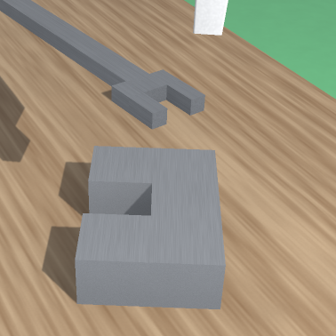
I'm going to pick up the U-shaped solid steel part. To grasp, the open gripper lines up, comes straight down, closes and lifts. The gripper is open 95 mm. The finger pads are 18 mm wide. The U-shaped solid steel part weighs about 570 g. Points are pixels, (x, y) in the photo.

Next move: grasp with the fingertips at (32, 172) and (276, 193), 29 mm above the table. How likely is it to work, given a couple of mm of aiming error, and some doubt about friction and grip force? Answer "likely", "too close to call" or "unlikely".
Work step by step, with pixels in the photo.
Way in: clear.
Between the pads: nothing. They close 7 mm short of it.
Answer: unlikely
